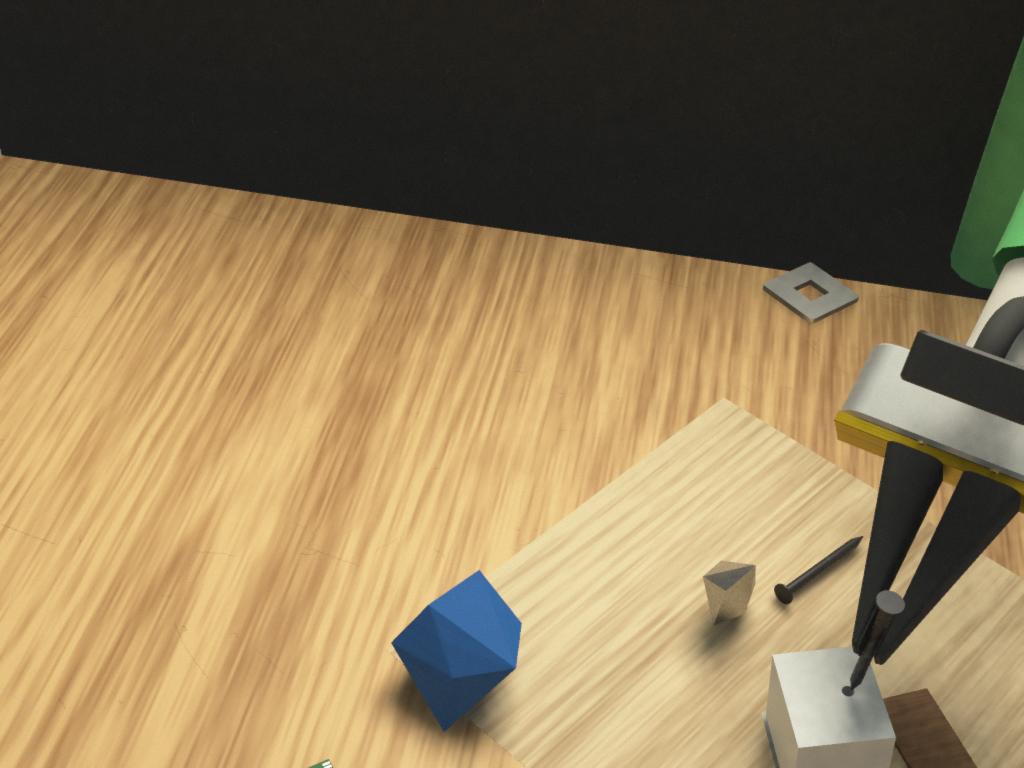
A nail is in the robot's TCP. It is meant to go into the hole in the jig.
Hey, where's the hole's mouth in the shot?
[848, 691]

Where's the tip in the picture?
[851, 689]

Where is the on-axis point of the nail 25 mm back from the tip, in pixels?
[865, 659]

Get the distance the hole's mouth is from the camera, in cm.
69.0 cm

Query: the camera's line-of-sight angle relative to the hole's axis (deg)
37

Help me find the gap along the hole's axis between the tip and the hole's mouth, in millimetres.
3.0

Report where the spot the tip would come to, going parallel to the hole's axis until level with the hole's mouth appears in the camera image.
[851, 693]

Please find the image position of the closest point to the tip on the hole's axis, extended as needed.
[848, 687]

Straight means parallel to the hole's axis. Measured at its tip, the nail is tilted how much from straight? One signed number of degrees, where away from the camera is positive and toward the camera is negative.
+2°

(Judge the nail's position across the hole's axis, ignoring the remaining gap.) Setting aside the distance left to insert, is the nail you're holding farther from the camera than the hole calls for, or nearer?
Nearer

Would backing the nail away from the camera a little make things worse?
No

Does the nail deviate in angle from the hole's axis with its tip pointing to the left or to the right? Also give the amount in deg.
8° left

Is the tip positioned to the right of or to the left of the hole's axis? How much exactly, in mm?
1.5 mm right

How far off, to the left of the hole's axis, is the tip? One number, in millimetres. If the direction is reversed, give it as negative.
-1.5
